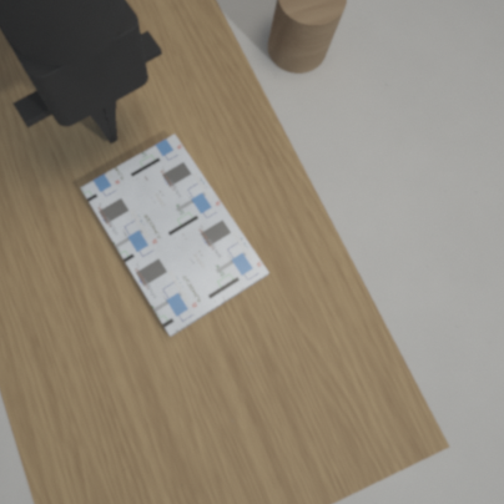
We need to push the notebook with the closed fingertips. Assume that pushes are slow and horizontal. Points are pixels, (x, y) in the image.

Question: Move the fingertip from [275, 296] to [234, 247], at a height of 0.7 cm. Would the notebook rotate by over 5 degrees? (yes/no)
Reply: yes
